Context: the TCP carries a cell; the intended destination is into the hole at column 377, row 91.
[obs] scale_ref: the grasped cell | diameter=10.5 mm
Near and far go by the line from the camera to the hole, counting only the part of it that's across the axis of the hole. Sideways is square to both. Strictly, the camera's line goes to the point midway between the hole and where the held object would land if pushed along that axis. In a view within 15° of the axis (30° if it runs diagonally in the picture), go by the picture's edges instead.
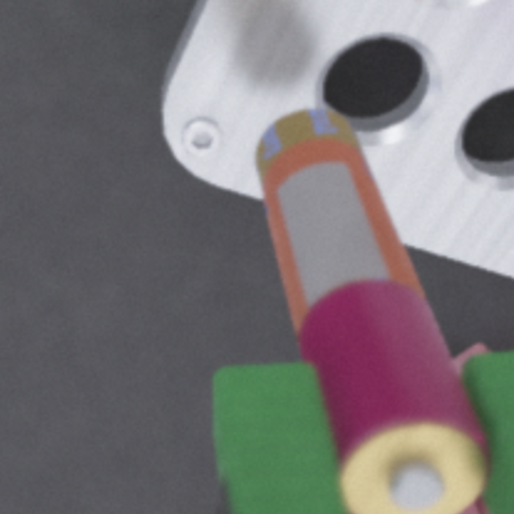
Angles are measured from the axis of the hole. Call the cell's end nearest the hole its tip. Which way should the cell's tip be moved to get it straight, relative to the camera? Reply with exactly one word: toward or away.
toward

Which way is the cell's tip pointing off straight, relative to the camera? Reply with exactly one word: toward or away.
away

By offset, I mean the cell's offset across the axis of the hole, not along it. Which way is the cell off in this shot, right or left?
It's off to the left.
